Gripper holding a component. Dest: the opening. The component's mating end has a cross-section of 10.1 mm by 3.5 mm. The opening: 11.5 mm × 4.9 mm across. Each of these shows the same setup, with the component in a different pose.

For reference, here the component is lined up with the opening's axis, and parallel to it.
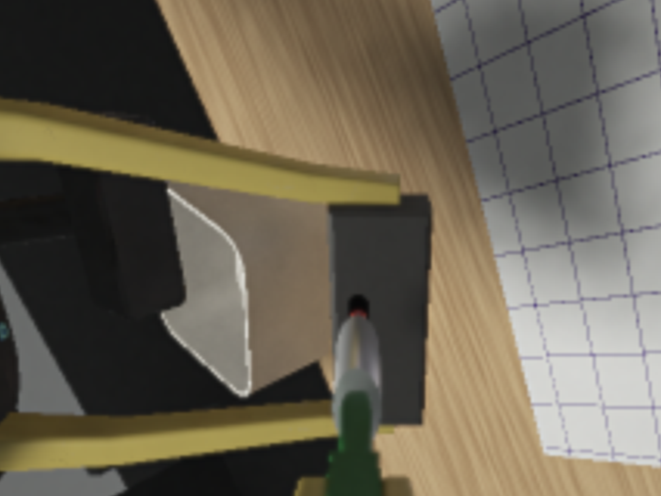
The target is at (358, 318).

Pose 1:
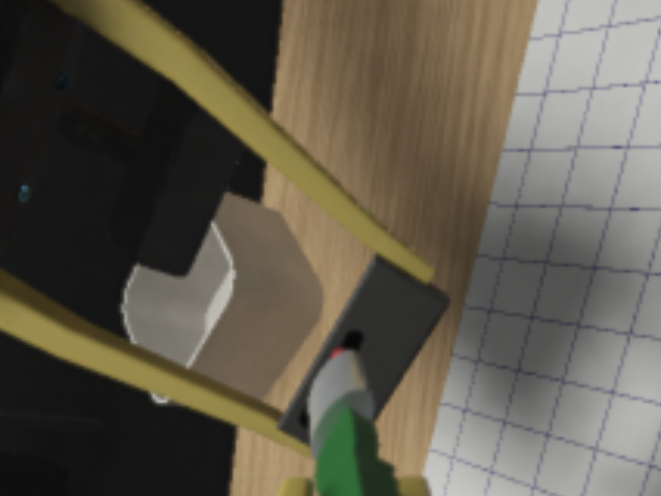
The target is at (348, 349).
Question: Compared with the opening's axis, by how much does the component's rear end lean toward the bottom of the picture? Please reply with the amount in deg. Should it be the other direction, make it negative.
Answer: 4.3

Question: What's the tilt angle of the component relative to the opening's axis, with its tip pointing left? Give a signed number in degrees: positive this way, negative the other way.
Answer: 8.5

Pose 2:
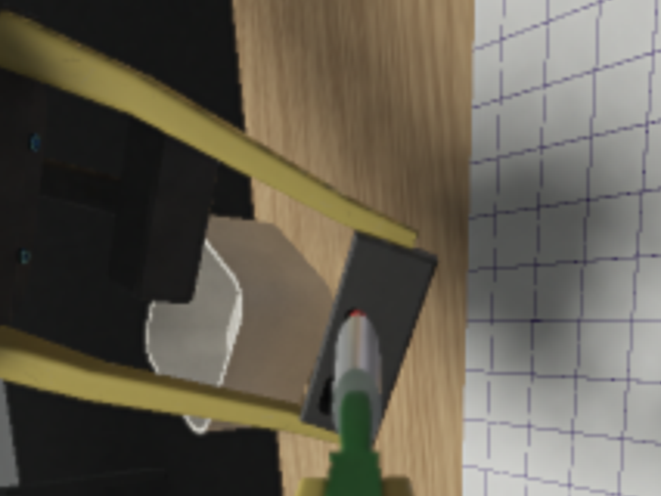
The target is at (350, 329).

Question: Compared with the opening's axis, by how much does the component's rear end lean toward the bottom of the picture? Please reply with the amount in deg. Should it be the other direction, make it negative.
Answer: 11.2

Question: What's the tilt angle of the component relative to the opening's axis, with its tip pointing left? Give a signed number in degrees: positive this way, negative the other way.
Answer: 3.0

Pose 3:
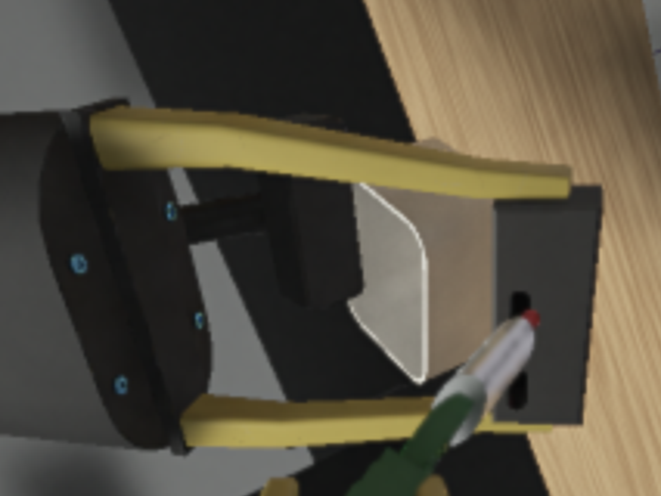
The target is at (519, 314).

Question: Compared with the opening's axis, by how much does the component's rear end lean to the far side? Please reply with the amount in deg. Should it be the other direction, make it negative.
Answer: 2.6

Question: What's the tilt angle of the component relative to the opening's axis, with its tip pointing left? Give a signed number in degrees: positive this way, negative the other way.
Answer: -15.6
